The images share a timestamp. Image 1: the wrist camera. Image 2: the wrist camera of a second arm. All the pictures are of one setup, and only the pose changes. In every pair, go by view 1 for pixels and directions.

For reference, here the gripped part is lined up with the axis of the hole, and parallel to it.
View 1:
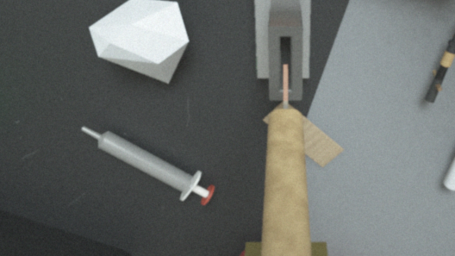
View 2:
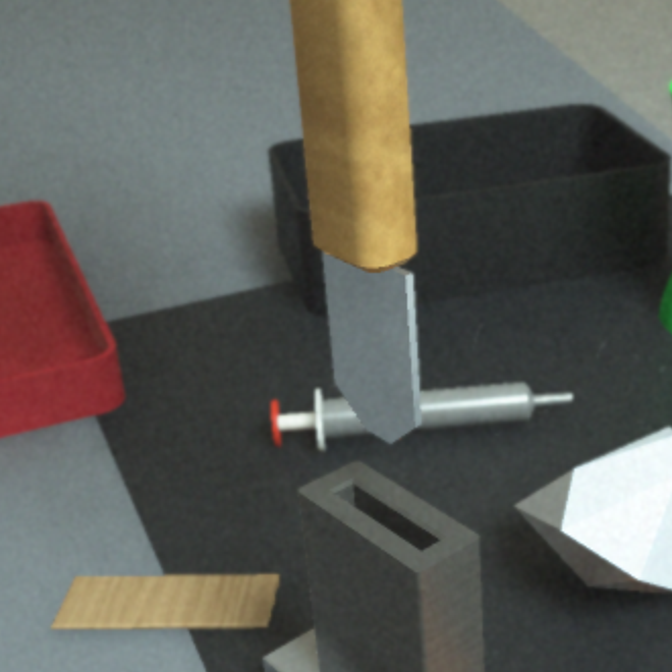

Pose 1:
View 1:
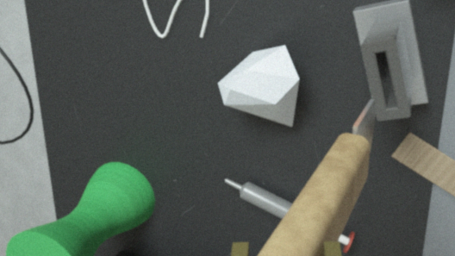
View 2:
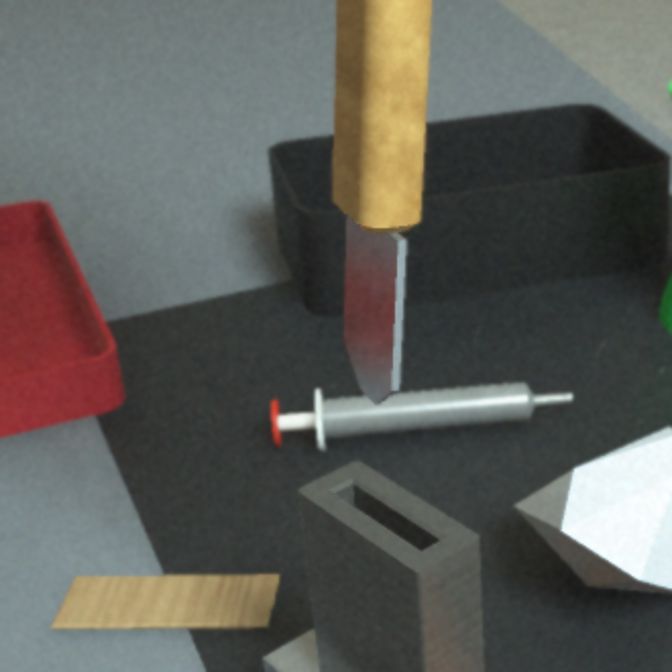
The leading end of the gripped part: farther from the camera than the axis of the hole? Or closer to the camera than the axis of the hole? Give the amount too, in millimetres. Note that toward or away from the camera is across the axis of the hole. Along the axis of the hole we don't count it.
farther, 12.8 mm
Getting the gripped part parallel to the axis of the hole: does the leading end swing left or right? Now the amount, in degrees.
left, 6°
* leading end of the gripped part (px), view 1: (373, 119)
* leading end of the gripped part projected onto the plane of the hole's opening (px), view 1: (378, 103)
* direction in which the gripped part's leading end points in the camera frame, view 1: [0.36, -0.28, 0.89]

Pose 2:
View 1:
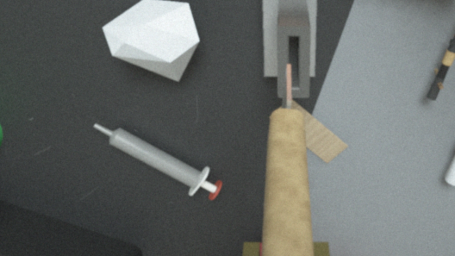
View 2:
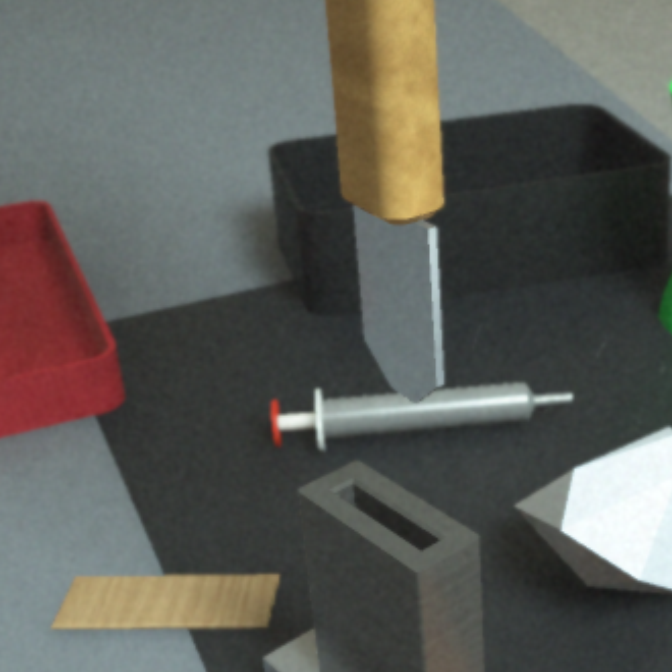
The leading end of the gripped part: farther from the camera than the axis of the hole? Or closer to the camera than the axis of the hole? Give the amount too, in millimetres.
closer, 4.1 mm
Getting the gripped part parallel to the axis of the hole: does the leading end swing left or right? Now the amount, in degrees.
0°
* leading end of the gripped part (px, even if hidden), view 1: (285, 81)
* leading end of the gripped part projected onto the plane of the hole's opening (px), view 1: (285, 56)
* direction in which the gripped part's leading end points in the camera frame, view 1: [-0.01, -0.45, 0.89]
